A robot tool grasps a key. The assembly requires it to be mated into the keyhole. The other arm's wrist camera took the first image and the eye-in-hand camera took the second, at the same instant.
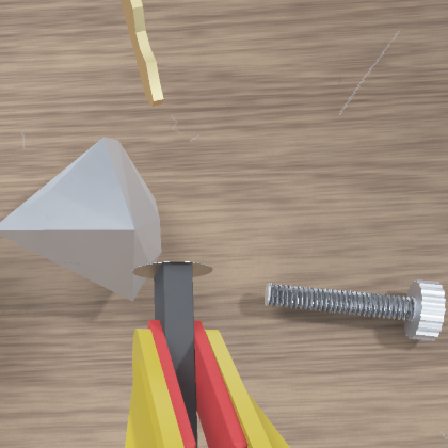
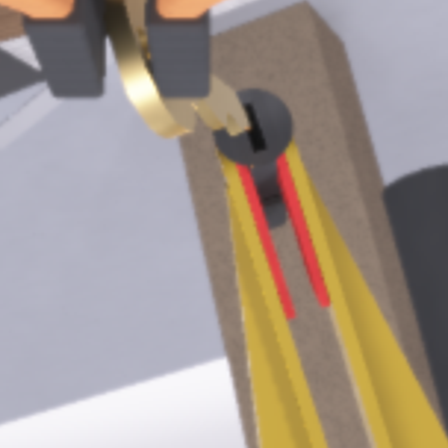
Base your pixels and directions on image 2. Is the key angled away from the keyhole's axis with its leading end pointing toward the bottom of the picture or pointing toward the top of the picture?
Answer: Up
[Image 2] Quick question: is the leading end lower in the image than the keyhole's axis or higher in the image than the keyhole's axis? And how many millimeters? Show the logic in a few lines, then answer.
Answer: Leading end at (241, 121), keyhole at (252, 127)
Gap along the axis ≈ 28.8 mm
Pushed straight in, it lands at (248, 166)
Its miss has a component of 38.5 px toward the bottom of the picture
Scale that way ≈ 5.65 px/mm
Offset = 38.5 / 5.65 = 6.8 mm
So: 6.8 mm lower
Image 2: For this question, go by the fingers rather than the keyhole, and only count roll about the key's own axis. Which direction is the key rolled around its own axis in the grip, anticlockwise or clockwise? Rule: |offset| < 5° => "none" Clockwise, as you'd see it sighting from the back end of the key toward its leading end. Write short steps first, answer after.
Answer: Across its leading end, its midline runs from (236, 123) to (247, 119)
Square in the fingers, that would run from (235, 121) to (247, 121)
So it's rolled about 18° anticlockwise
So: Anticlockwise
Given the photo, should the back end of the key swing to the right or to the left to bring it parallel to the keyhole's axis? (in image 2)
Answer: Right
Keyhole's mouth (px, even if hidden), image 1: (172, 270)
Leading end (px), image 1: (157, 102)
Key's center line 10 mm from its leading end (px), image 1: (144, 50)
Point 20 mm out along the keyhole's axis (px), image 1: (169, 162)
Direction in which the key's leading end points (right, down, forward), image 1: [0.22, 0.96, -0.19]
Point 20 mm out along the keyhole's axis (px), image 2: (248, 94)
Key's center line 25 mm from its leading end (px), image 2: (192, 88)
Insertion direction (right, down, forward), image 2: [0.05, 0.28, 0.96]
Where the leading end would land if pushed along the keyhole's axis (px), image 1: (161, 262)
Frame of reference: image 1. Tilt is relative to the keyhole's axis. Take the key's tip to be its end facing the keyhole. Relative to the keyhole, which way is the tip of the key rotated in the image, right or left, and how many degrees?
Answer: Right, 13 degrees
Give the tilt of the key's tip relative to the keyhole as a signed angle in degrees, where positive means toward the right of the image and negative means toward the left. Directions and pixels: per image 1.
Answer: +13°
